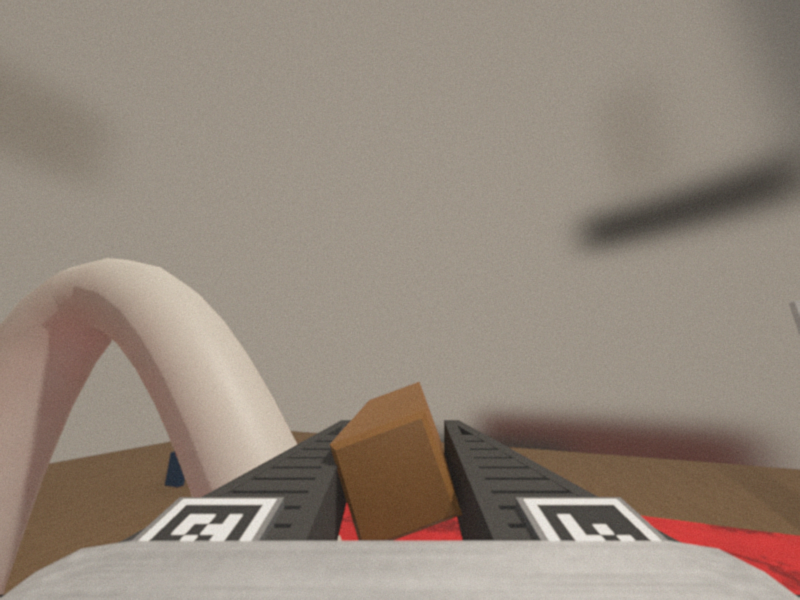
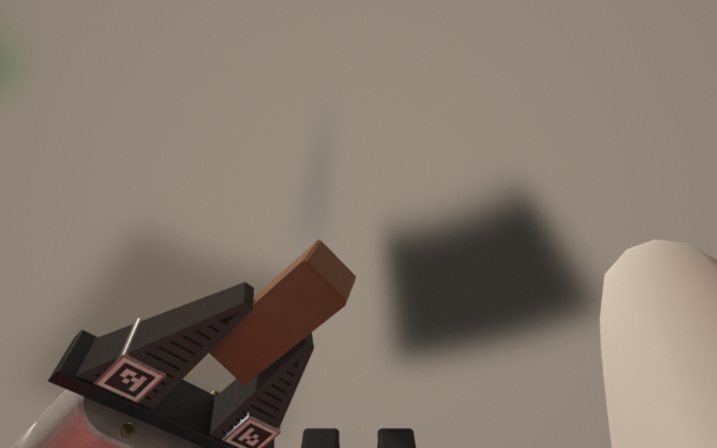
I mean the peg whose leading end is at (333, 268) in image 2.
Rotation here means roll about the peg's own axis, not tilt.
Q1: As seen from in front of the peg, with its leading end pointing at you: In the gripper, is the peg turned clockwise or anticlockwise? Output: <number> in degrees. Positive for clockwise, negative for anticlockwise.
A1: 20
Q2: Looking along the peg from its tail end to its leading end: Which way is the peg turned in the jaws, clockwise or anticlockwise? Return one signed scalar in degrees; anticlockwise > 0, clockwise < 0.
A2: 20
